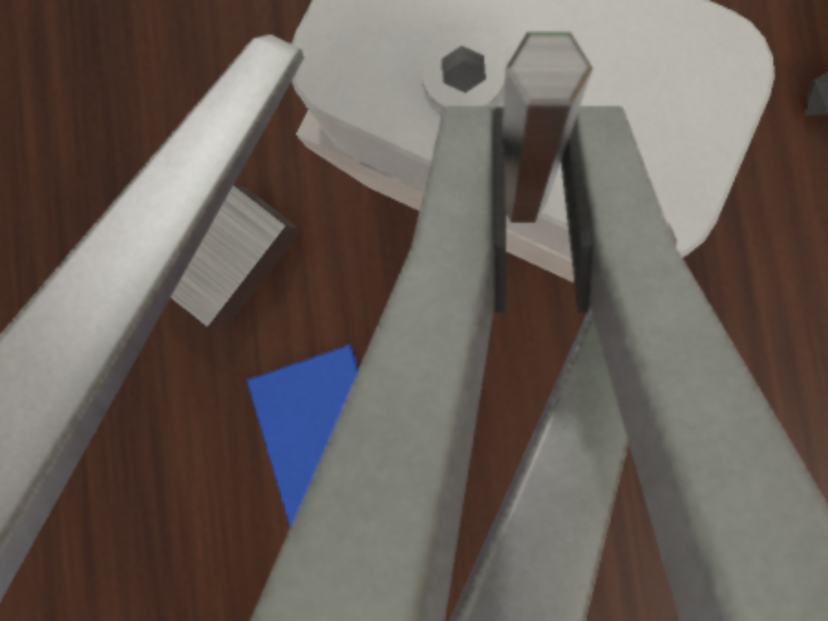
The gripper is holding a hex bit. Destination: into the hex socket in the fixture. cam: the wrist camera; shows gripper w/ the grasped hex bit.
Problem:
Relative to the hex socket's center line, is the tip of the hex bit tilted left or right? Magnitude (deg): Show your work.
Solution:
Tip at [523, 202]
50 mm back along its center line: [535, 140]
If it were straight, that would be at [535, 140]
The difference has a component of 0.0 px right
At about 8.17 px/mm, that's 0.0 / 8.17 = 0.0 mm
Its tail end leans asin(0.0 / 50) = 0° that way
=> 0°
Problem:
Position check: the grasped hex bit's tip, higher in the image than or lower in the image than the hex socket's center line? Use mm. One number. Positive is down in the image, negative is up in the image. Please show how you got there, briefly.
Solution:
Tip at [523, 202], hex socket at [463, 69]
Gap along the axis ≈ 1.8 mm
Pushed straight in, it lands at [522, 204]
Its miss has a component of 135.2 px down in the image
Scale that way ≈ 5.6 px/mm
Offset = 135.2 / 5.6 = 24.1 mm
=> 24.1
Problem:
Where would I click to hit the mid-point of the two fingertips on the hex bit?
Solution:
[532, 137]
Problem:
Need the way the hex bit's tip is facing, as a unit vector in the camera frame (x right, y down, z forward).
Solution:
[0.00, 0.20, 0.98]
